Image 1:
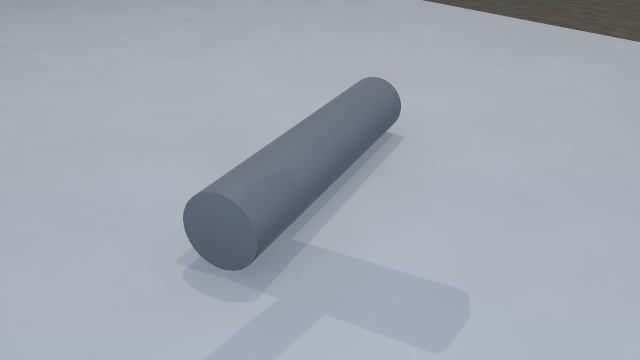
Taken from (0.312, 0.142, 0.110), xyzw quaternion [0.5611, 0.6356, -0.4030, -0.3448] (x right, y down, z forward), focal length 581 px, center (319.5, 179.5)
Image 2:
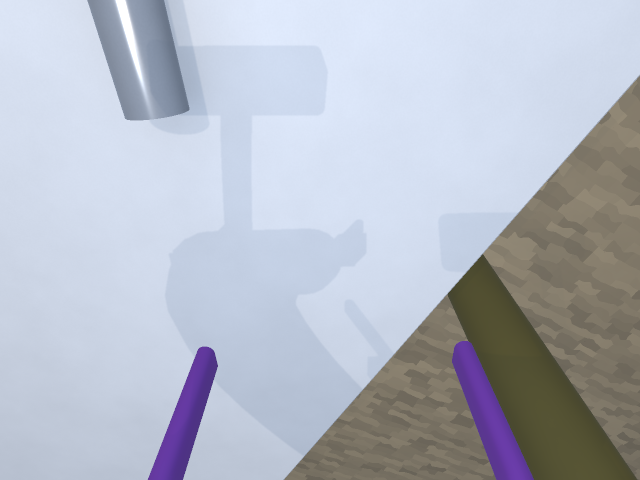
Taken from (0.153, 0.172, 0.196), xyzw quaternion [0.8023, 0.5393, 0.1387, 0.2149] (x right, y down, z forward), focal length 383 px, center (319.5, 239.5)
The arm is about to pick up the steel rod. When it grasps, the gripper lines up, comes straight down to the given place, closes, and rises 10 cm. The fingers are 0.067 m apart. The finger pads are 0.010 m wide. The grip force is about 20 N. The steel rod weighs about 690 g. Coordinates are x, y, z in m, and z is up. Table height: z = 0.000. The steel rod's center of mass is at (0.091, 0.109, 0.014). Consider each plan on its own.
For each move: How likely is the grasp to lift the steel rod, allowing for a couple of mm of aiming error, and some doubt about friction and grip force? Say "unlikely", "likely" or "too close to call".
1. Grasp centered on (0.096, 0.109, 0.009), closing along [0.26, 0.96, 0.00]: likely
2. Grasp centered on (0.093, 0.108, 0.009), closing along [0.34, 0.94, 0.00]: likely
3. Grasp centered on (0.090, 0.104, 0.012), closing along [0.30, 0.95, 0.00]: likely
